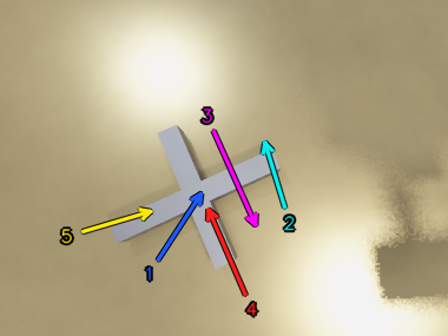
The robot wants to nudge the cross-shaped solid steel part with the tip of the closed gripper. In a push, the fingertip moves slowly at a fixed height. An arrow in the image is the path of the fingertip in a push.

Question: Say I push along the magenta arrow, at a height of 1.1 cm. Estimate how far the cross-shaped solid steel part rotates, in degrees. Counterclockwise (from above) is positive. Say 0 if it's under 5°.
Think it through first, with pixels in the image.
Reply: The push goes from (213, 131) to (255, 224).
In the image, it goes mostly down.
The center of mass is at (198, 196).
The push's line passes right of the center of mass.
Pushing down, right of the center of mass, turns it clockwise.
Answer: -42
